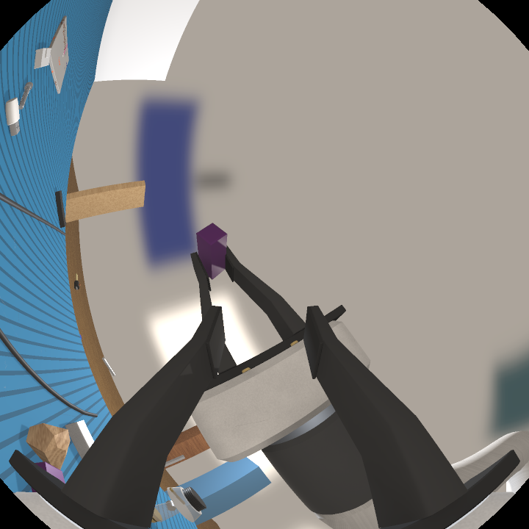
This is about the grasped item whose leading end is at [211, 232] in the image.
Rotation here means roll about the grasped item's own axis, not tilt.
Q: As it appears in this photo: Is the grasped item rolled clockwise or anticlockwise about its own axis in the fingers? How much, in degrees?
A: anticlockwise, 20°
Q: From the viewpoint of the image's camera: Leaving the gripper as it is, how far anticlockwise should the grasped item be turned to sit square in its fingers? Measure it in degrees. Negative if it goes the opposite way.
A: -20
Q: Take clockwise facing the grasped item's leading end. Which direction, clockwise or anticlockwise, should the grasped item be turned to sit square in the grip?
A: clockwise
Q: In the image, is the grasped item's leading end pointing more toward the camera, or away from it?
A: toward
